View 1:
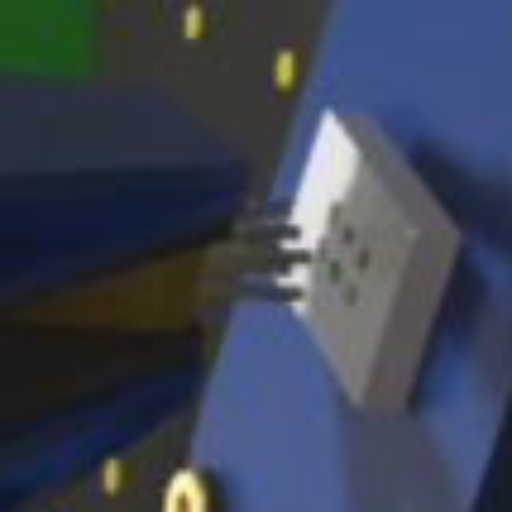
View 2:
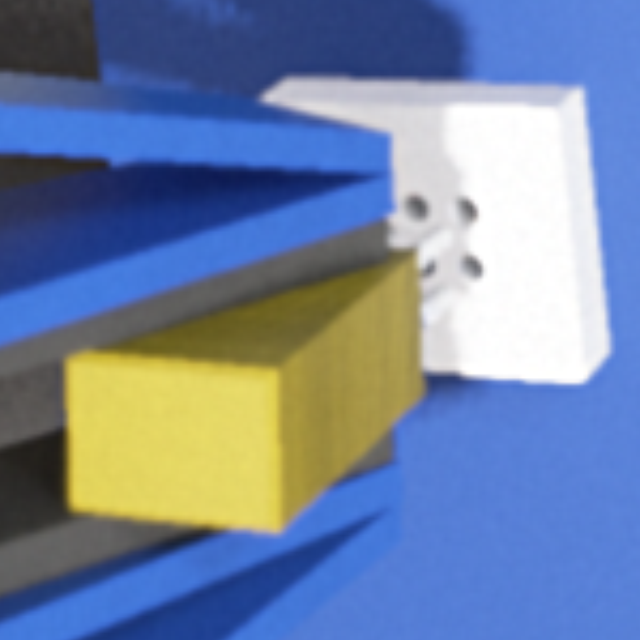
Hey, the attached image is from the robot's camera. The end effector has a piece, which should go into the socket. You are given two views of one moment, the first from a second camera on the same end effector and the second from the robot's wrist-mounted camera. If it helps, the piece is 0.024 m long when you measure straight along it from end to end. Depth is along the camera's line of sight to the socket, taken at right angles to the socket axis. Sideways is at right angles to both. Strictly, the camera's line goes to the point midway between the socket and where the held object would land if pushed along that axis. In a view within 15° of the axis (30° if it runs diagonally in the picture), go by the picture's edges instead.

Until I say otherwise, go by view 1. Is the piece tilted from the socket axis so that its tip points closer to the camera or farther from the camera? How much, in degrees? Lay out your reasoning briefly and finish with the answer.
If it were straight, the piece would be seen about 63° from end-on
It's seen about 70° from end-on
Its tail end leans 70 - 63 = 7° farther from the camera, so its tip points closer to the camera
=> closer, 7 degrees
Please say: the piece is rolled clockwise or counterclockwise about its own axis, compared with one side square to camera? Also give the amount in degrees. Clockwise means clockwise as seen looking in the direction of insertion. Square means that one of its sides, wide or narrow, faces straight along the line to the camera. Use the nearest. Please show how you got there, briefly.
Across its tip, its midline runs from (289, 273) to (301, 228)
Square to the camera, that would run from (294, 278) to (296, 223)
So it's rolled about 34° clockwise
=> clockwise, 34 degrees
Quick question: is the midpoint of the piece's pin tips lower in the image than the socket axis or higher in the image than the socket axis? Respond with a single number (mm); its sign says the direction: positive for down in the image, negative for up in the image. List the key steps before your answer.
Tip at (295, 250), socket at (341, 253)
Gap along the axis ≈ 3.2 mm
Pushed straight in, it lands at (340, 254)
Its miss has a component of 1.5 px down in the image
Scale that way ≈ 16.76 px/mm
Offset = 1.5 / 16.76 = 0.1 mm
=> 0.1
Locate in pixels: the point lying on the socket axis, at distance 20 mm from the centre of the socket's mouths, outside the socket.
(43, 227)
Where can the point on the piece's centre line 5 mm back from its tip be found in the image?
(218, 246)
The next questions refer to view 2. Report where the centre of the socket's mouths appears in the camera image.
(417, 238)
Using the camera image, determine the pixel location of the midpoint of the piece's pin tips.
(386, 262)
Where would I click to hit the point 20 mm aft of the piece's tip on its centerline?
(210, 409)
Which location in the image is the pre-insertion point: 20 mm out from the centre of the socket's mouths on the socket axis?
(213, 418)
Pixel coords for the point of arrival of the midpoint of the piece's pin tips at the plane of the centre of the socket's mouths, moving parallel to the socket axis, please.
(416, 236)
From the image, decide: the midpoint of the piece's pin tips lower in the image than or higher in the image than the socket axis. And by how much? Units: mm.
higher, 0.1 mm
